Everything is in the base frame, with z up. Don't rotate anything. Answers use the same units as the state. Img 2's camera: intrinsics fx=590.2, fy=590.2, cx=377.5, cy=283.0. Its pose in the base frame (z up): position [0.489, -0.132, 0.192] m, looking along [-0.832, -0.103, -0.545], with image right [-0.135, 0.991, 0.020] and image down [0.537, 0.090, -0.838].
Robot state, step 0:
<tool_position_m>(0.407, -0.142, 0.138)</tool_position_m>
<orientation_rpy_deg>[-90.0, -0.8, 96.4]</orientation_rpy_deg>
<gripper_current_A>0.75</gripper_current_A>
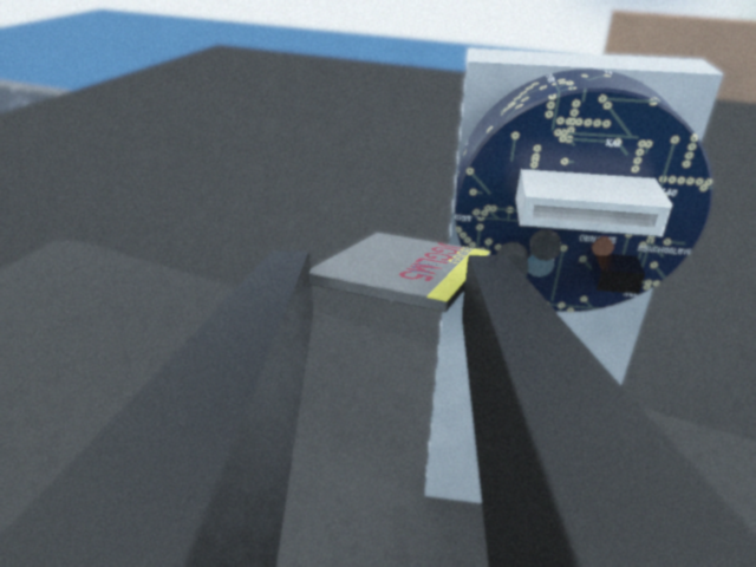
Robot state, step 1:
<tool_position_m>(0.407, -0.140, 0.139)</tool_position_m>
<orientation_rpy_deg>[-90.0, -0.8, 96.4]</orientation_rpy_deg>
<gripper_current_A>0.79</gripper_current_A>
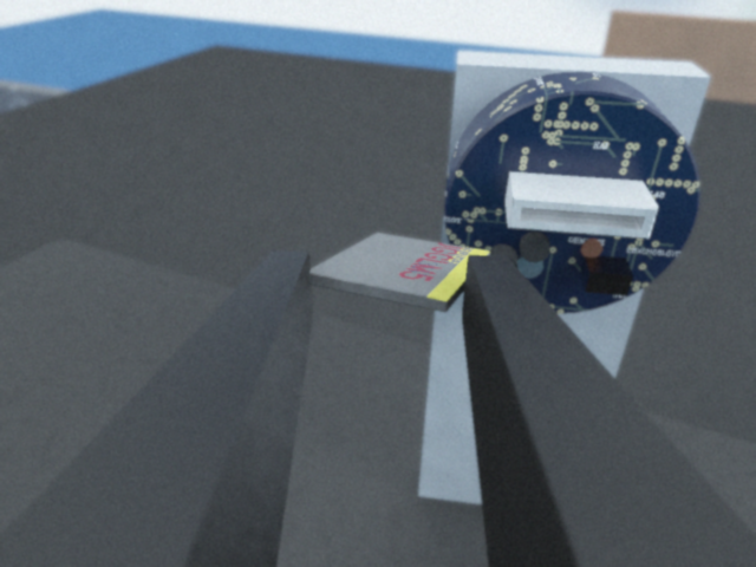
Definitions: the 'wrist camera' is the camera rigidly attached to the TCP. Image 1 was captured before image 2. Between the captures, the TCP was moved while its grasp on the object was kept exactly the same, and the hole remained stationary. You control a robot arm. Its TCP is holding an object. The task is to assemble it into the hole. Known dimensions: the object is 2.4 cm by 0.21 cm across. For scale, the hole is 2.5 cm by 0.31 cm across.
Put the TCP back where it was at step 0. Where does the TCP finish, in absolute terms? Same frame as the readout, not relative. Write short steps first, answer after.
Now at (0.407, -0.140, 0.139)
Move by (0.000, -0.002, -0.001)
x: 0.407 + 0.000 = 0.407
y: -0.140 - 0.002 = -0.142
z: 0.139 - 0.001 = 0.138
Final answer: (0.407, -0.142, 0.138)

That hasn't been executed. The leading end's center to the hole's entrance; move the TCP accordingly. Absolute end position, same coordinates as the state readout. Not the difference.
(0.398, -0.110, 0.143)
